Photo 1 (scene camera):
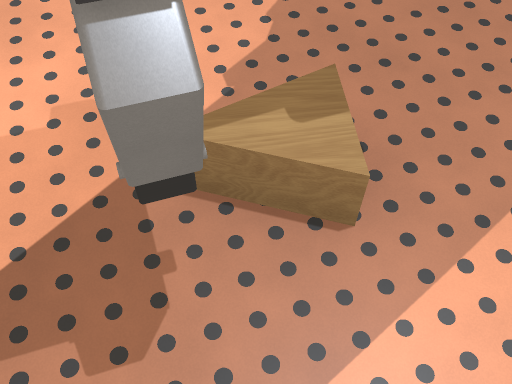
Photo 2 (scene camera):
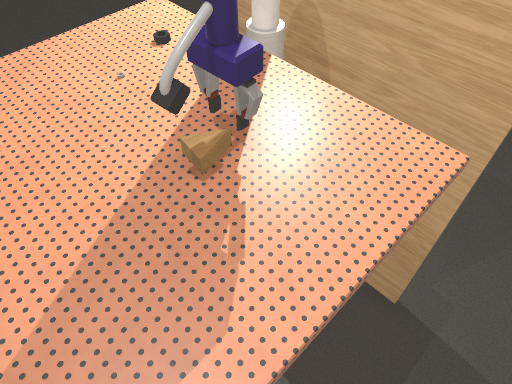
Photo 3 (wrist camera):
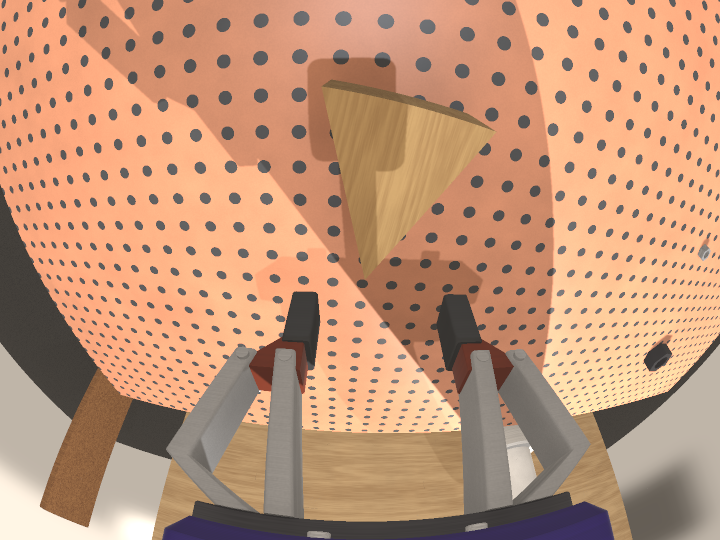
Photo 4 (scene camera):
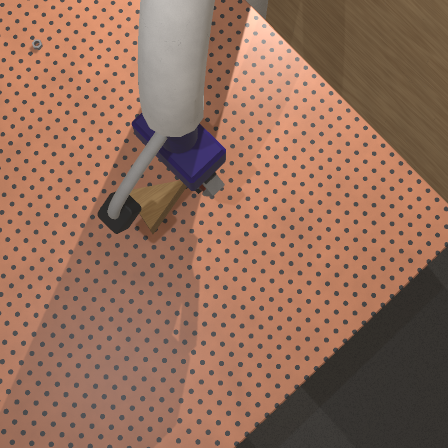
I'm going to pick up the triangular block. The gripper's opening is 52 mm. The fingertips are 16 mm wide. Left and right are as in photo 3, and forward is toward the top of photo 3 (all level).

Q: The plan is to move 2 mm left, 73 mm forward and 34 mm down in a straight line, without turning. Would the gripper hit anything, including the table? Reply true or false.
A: true
